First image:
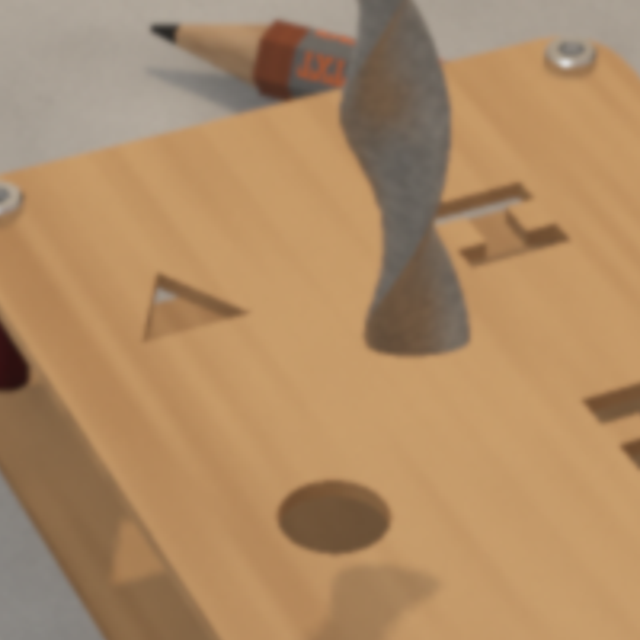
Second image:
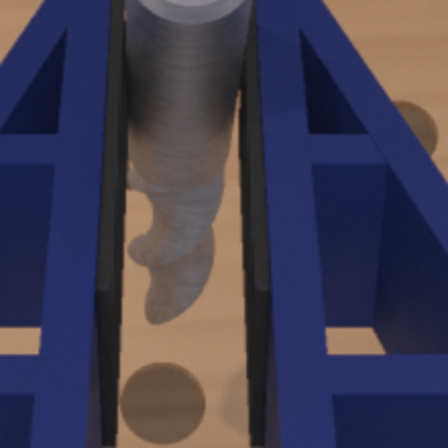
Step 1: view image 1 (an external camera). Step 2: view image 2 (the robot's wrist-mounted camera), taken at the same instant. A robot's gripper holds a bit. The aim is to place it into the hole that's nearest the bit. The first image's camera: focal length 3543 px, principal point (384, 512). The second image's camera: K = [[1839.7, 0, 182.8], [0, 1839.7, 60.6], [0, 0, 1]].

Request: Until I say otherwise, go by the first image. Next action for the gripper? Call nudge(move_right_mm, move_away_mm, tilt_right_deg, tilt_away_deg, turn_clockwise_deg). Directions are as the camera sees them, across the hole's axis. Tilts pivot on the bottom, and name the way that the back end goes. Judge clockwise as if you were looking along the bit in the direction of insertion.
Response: nudge(-7.1, -2.8, 6, 2, 0)
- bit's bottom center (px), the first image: (417, 341)
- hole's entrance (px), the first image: (334, 516)
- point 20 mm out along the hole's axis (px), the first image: (337, 343)
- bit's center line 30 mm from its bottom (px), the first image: (389, 61)
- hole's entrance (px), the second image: (162, 402)
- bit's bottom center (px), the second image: (168, 288)
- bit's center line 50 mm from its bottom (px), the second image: (178, 137)
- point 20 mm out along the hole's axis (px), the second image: (168, 345)
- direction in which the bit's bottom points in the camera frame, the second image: [-0.03, 0.39, 0.92]
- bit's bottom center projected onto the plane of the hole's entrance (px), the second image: (163, 343)
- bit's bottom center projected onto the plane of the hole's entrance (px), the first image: (412, 498)
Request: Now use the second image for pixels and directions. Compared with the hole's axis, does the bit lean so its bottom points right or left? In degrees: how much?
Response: 0 deg
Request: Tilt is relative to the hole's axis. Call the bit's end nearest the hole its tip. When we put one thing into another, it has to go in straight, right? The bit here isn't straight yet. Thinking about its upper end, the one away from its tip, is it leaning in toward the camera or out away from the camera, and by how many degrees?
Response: In toward the camera, 6 degrees.
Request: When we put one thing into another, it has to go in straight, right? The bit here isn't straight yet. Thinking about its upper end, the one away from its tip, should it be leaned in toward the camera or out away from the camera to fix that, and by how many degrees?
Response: Out away from the camera, 6 degrees.
